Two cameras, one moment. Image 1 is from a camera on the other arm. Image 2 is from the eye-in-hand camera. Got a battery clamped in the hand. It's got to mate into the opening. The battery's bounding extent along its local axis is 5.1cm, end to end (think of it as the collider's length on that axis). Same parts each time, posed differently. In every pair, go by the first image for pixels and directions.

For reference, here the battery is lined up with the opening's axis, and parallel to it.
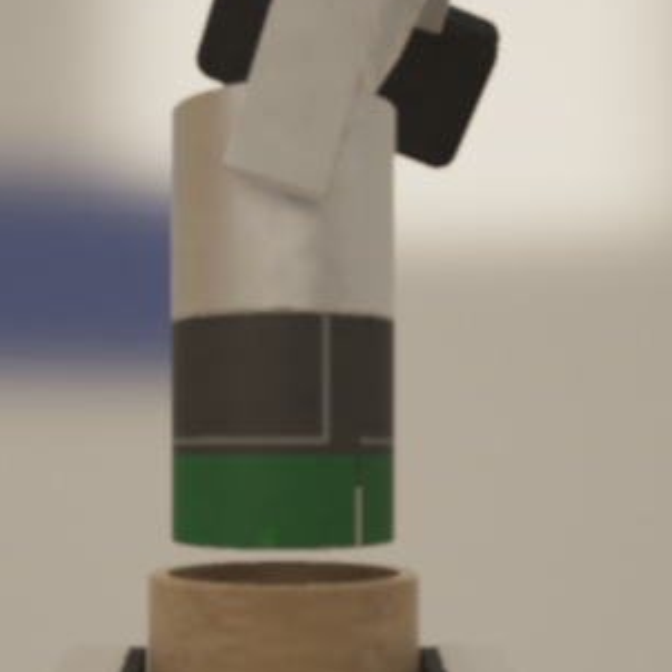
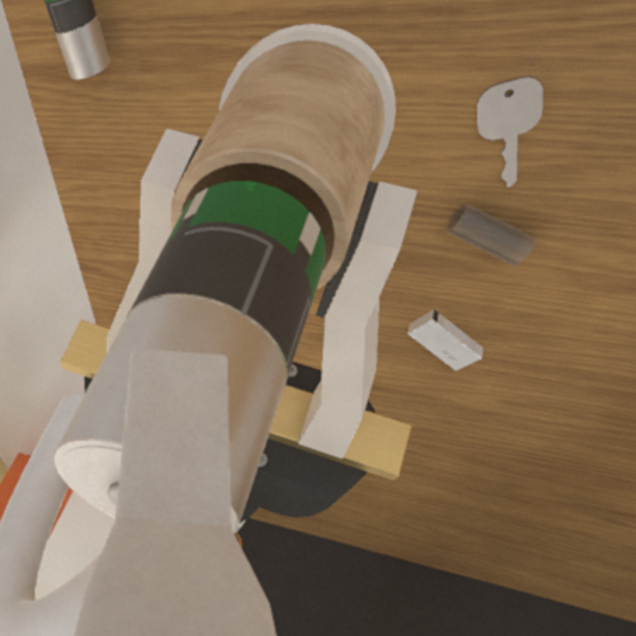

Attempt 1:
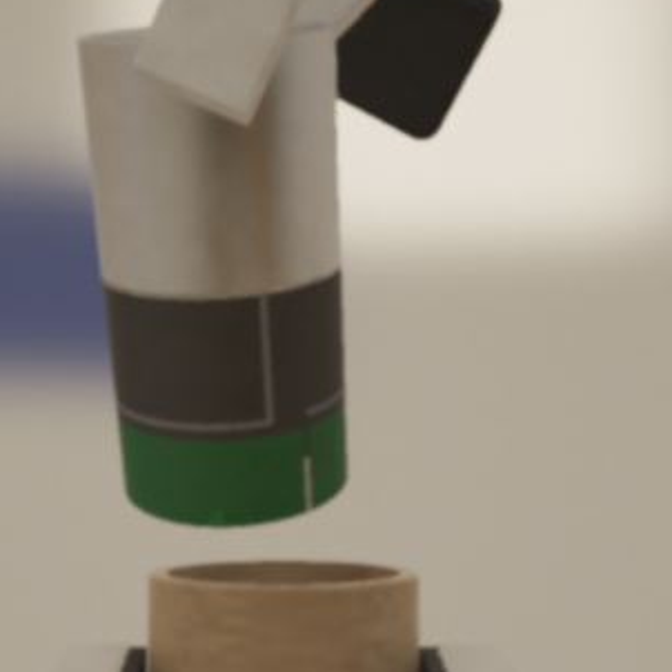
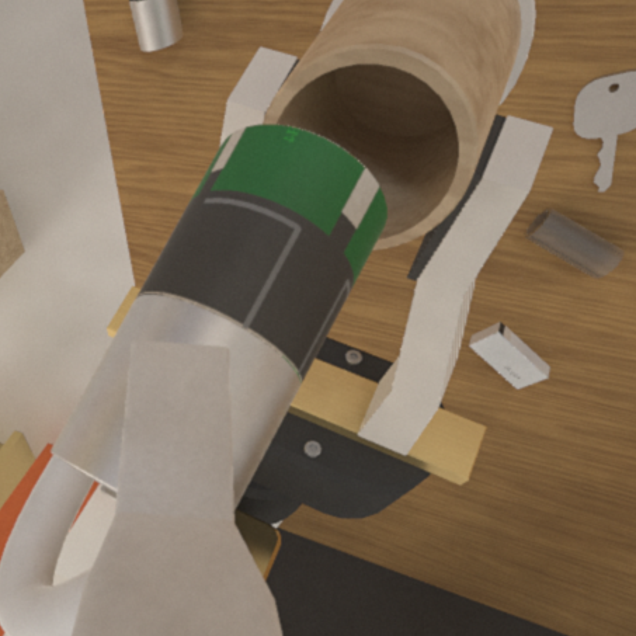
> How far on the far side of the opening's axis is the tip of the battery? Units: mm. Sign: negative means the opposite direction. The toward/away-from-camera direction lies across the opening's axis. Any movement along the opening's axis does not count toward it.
0.2
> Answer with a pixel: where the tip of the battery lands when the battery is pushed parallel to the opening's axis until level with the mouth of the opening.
x=236, y=571

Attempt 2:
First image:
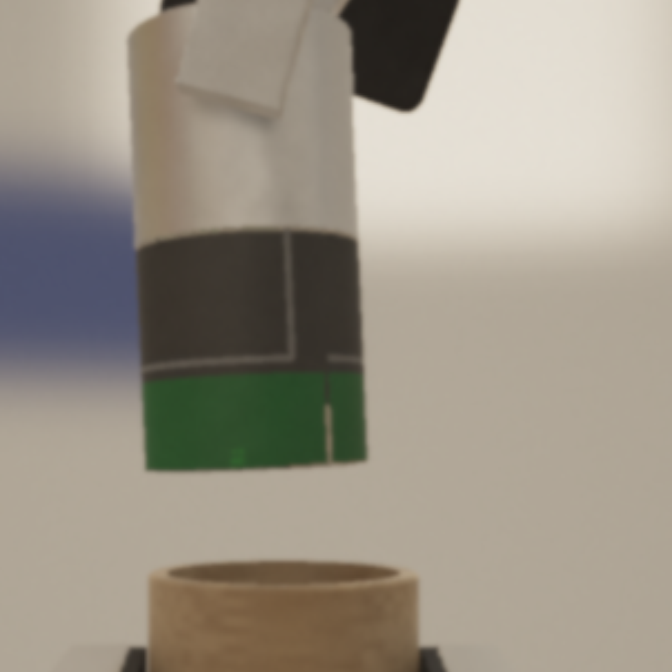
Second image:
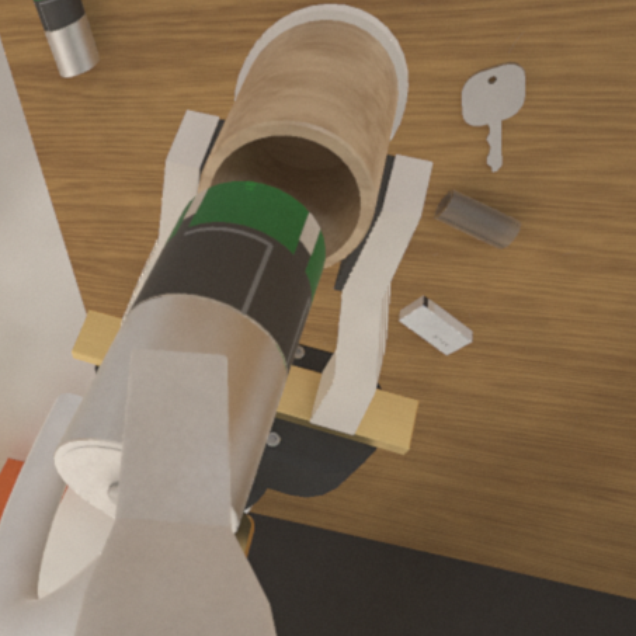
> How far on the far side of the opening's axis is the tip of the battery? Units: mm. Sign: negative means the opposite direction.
0.0
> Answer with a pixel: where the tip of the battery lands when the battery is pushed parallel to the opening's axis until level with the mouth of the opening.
x=256, y=571

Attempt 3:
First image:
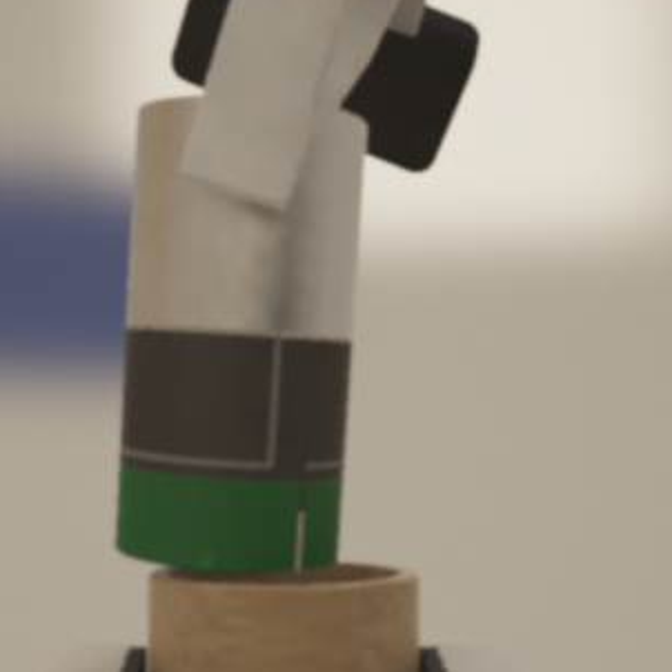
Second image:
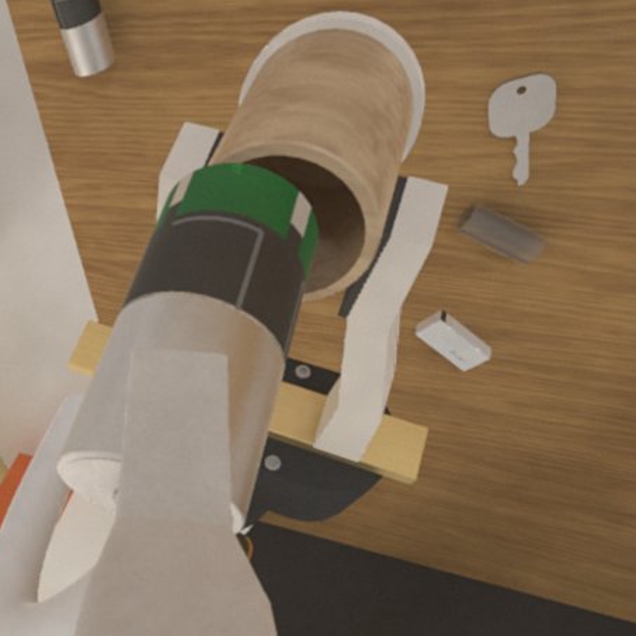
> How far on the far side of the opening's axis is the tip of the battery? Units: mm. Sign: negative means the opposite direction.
0.2
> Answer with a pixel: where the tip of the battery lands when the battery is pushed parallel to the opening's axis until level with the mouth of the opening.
x=226, y=571

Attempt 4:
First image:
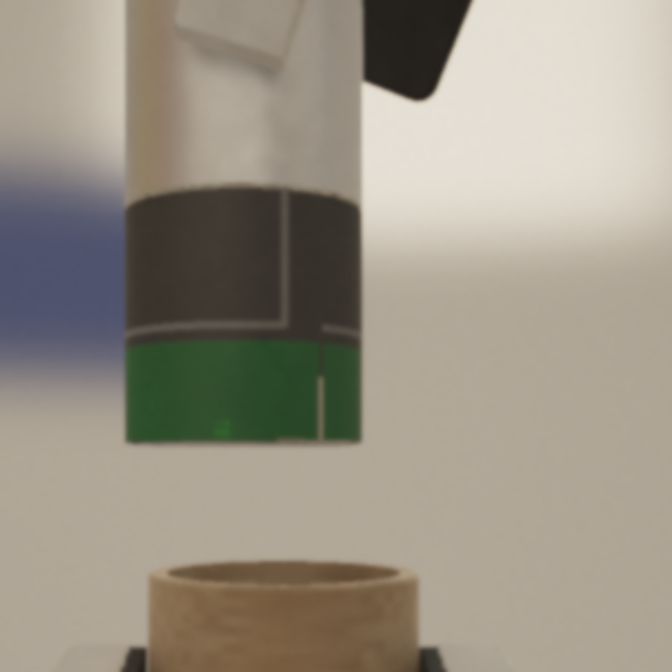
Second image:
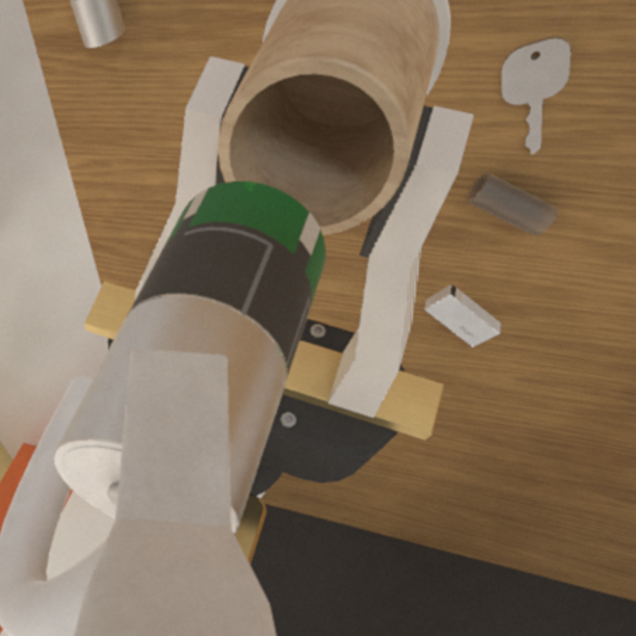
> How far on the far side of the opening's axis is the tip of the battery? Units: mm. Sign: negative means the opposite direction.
-8.3
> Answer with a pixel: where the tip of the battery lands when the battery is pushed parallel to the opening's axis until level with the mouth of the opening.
x=243, y=579

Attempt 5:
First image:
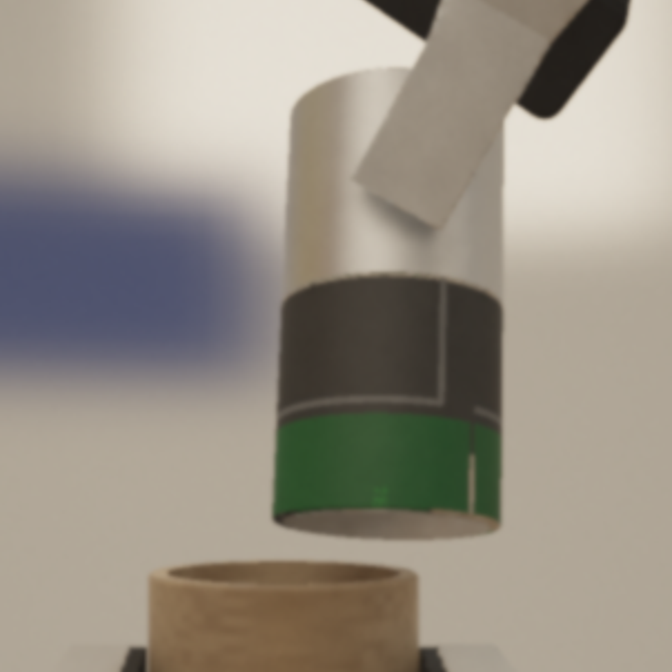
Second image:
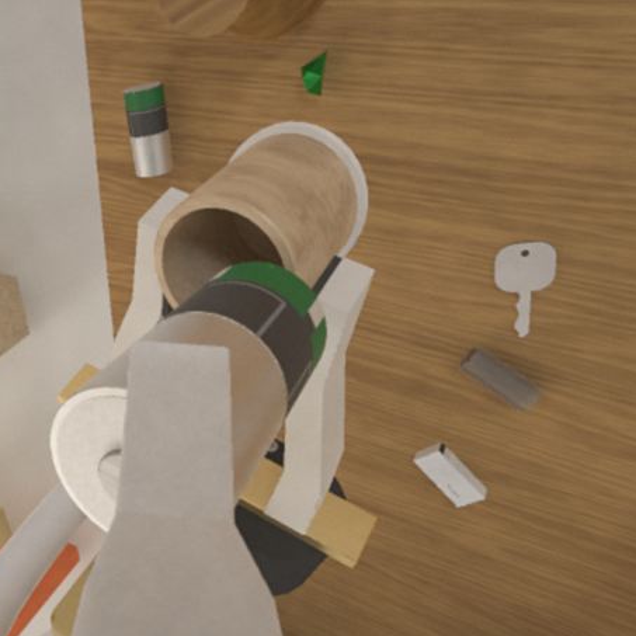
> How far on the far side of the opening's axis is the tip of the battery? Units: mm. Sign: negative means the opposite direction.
-3.0
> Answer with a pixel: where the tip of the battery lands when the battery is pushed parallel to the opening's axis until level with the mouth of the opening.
x=385, y=575
